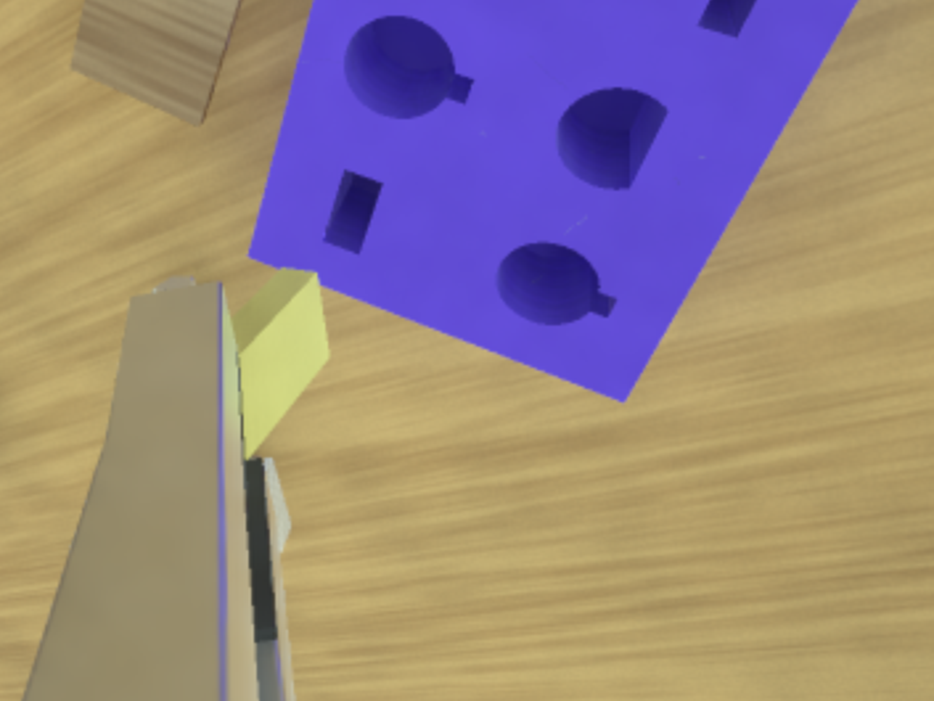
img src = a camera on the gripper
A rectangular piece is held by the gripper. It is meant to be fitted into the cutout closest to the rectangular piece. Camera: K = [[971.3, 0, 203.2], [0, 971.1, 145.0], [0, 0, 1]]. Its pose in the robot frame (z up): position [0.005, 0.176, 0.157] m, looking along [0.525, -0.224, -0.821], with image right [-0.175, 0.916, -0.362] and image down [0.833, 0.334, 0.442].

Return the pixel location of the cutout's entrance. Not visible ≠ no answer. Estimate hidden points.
[351, 212]

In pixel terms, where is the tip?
[306, 312]

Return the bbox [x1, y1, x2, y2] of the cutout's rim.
[322, 169, 383, 254]

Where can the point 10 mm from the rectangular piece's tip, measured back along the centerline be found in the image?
[272, 350]

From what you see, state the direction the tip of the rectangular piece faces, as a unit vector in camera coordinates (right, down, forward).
[0.53, -0.38, 0.76]

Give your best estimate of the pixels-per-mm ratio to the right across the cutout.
6.2

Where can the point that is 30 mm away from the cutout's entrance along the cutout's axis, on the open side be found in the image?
[300, 321]

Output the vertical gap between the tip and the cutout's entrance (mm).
26.2

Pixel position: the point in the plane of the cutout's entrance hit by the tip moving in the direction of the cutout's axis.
[350, 219]

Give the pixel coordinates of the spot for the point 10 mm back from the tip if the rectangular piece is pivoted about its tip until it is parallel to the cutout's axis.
[285, 356]

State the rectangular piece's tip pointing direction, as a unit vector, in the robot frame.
[-0.01, 0.19, -0.98]

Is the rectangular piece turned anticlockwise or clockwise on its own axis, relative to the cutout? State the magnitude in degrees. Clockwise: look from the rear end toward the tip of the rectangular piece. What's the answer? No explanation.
23° anticlockwise

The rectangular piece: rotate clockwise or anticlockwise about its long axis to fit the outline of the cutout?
Clockwise

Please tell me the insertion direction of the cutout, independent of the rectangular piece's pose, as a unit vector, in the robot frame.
[0.00, 0.00, -1.00]

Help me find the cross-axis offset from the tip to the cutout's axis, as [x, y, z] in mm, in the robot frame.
[-1.4, 0.0, 0.0]

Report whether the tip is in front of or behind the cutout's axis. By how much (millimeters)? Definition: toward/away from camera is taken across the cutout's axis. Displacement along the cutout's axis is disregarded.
1.3 mm behind

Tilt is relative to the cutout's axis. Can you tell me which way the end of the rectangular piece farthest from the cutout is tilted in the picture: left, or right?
Left

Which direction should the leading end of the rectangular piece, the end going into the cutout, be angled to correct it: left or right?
left
